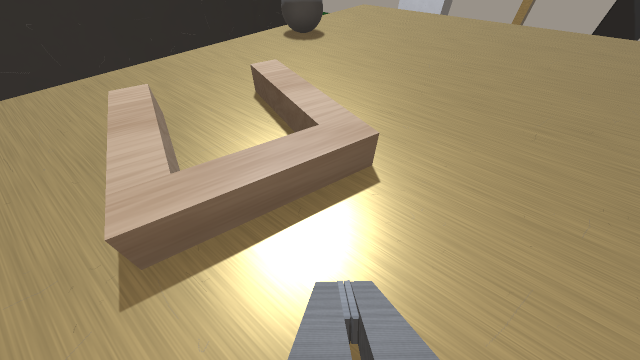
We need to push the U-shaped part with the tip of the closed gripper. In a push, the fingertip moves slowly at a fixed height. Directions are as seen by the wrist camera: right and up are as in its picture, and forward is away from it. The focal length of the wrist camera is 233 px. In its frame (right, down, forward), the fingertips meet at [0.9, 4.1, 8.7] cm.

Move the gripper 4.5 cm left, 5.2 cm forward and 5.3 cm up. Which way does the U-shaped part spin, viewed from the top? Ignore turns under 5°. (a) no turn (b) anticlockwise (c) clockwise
a
